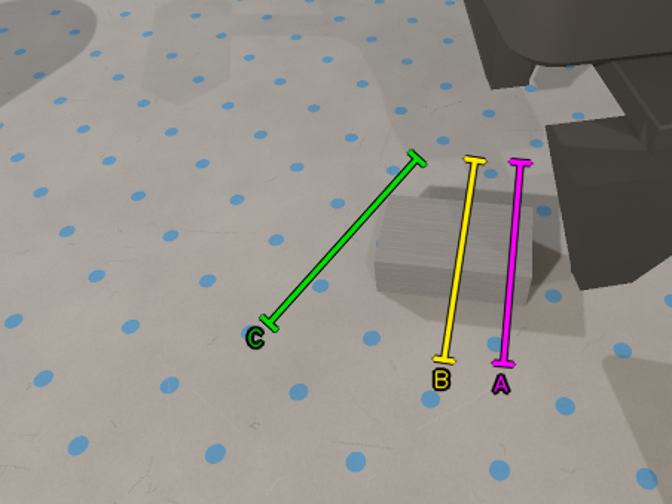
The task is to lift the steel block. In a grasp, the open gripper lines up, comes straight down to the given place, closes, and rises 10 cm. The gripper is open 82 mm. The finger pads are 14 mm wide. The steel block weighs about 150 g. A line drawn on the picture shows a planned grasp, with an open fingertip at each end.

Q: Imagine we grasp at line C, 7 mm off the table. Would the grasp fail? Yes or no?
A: Yes
